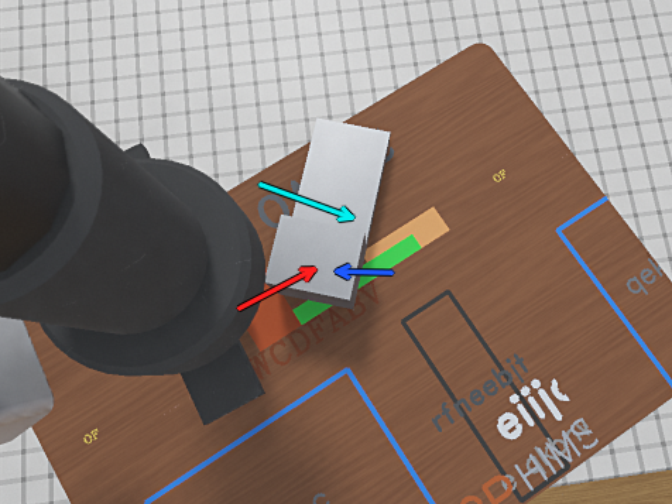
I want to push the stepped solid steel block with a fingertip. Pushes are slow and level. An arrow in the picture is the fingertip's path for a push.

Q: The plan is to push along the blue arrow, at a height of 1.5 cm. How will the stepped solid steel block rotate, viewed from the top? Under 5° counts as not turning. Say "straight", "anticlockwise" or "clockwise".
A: clockwise
